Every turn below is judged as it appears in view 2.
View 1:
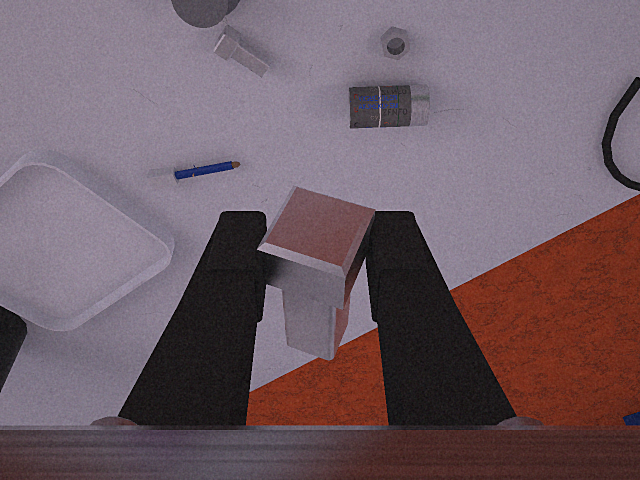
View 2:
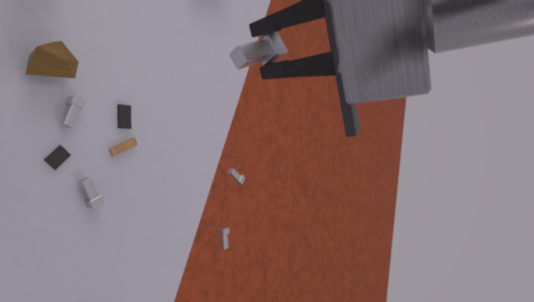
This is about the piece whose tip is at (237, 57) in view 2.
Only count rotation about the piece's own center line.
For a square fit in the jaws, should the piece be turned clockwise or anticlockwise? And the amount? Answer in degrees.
21° clockwise
